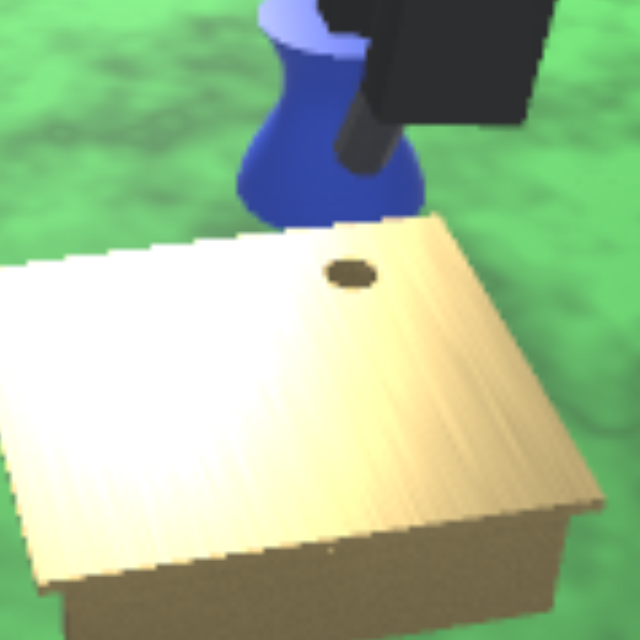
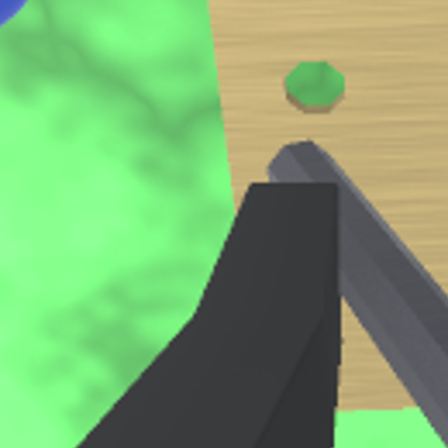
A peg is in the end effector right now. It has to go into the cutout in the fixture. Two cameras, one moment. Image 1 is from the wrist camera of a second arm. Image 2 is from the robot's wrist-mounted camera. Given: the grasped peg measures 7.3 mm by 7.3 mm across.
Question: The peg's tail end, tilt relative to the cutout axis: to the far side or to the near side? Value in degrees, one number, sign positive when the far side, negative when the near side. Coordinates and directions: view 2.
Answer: -11.6
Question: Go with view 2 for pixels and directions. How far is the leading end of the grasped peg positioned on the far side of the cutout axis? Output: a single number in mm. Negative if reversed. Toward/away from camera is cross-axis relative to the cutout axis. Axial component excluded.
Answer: -0.3
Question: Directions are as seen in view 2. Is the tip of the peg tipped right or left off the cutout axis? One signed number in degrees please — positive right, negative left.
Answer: -21.0
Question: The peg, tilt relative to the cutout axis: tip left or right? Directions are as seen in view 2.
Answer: left
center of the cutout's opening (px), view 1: (350, 273)
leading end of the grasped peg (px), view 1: (360, 153)
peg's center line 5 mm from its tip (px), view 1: (370, 131)
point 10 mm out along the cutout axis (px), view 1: (354, 214)
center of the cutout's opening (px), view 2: (314, 87)
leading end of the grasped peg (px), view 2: (299, 171)
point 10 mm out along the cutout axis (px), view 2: (309, 129)
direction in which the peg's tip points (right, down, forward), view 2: [-0.38, -0.28, 0.88]
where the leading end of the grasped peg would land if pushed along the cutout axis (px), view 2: (310, 85)
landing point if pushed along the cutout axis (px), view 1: (352, 271)
